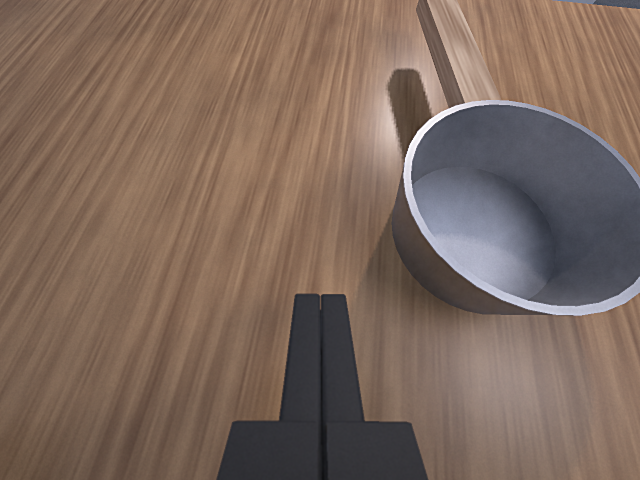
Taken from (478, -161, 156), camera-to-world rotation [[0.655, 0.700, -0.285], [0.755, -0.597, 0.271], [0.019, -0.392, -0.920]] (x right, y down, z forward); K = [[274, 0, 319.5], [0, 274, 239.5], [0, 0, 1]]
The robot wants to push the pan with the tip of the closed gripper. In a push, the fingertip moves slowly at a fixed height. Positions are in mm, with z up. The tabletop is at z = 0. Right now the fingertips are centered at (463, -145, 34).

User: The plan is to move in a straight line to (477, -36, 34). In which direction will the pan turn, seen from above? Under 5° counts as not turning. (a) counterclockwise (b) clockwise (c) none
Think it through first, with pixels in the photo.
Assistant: The push goes from (320, 303) to (492, 189).
In the photo, it goes mostly right.
The center of mass is at (484, 201). Projected to the push's height, it's at (500, 186).
The push's line passes through the center of mass.
Pushing right, through the center of mass, slides it with almost no turn.
Answer: c

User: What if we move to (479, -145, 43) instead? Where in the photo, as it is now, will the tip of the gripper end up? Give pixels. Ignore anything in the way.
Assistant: (347, 331)

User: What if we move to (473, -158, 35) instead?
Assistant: (312, 341)

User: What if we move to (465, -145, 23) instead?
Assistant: (322, 310)

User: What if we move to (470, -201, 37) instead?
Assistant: (218, 415)

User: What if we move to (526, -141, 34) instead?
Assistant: (438, 424)

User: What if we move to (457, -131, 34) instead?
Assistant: (335, 272)

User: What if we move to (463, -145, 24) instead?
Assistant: (319, 307)

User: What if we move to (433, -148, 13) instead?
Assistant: (278, 271)
